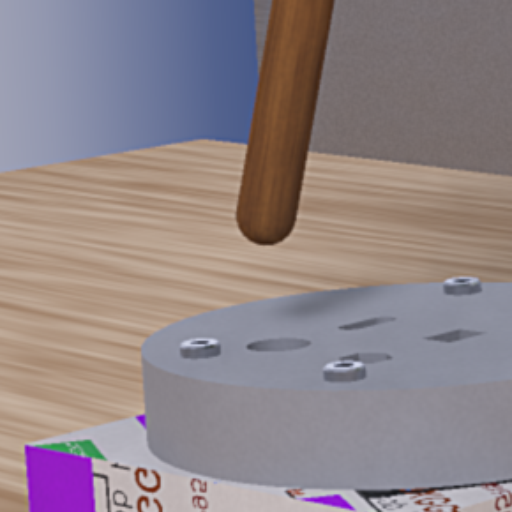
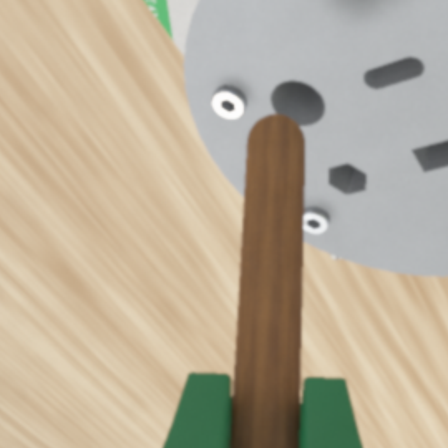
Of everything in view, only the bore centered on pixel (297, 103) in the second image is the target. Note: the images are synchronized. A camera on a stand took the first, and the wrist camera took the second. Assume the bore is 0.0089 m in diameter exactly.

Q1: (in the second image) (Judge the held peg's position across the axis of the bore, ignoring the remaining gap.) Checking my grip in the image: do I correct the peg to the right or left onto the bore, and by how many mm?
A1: Right, 2.0 mm

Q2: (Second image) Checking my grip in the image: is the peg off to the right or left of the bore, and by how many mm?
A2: Left, 2.0 mm

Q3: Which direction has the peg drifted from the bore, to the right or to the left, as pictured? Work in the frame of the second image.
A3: It has drifted to the left.

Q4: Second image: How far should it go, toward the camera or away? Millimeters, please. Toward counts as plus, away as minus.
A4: -7.2 mm

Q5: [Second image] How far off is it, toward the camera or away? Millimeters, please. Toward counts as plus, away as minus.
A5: +7.2 mm

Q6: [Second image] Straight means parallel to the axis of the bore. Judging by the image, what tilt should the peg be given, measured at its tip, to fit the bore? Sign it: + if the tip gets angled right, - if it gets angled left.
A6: 13.2°

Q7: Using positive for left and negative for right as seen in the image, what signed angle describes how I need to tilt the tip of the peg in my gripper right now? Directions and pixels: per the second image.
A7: -13.2°

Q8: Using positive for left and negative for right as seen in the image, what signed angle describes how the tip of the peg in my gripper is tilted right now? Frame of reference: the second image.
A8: 13.2°

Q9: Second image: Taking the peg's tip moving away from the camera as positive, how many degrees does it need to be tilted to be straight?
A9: 3.0°

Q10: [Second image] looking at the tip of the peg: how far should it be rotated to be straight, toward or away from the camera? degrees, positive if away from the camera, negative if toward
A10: +3.0°
